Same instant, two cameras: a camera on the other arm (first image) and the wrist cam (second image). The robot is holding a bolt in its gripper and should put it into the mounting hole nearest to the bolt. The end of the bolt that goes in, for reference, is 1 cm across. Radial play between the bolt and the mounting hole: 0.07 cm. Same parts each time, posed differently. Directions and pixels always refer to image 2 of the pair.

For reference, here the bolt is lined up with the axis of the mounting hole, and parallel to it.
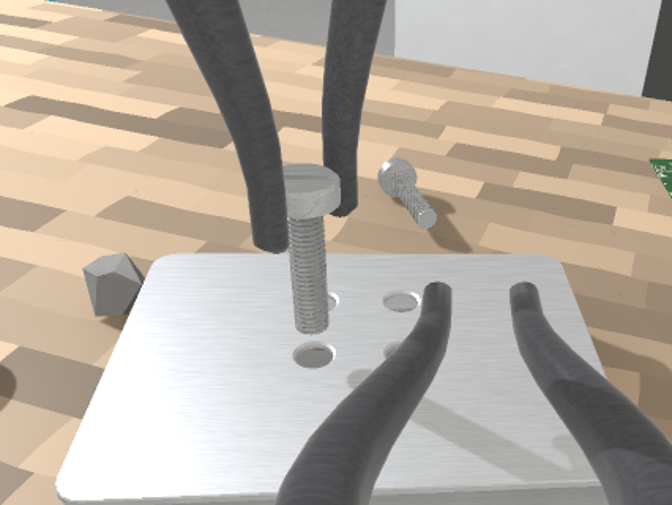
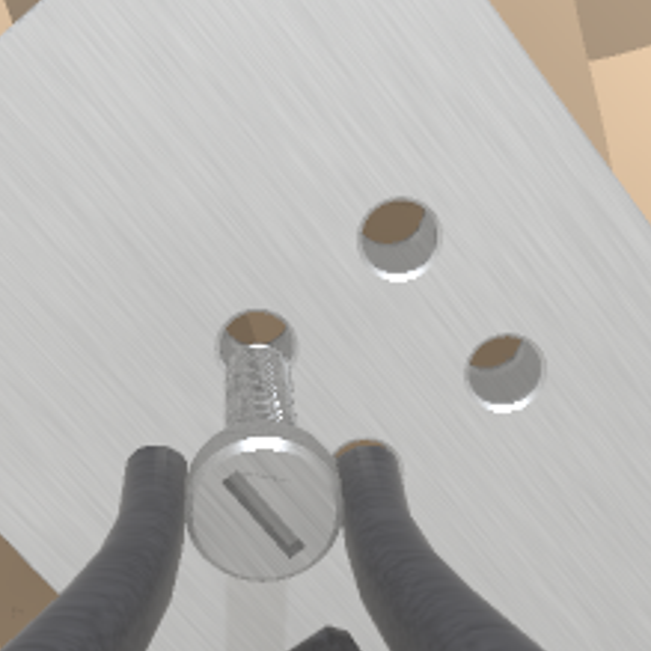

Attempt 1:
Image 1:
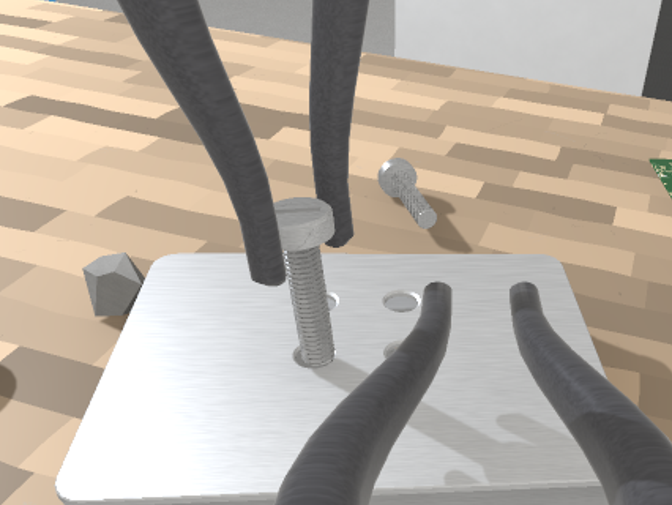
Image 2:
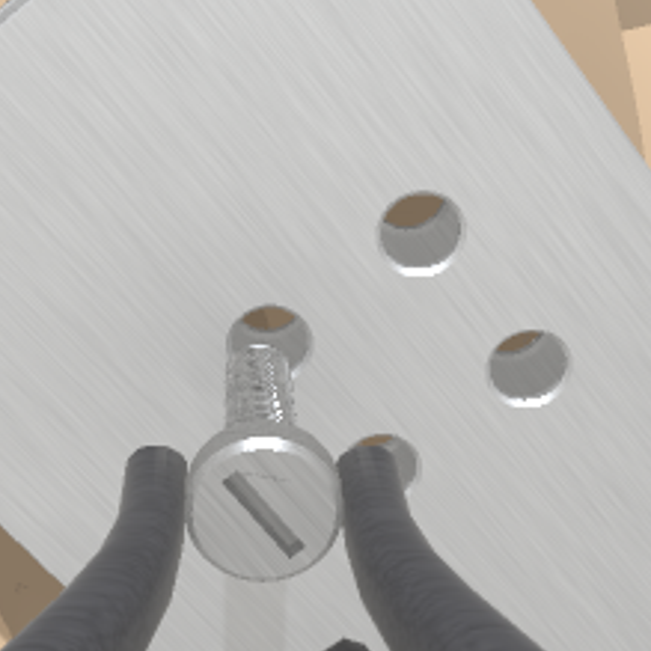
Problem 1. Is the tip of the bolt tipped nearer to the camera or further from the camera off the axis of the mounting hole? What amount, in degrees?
6° further
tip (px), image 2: (257, 374)
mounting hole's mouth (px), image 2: (269, 345)
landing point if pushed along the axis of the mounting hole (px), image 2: (257, 367)
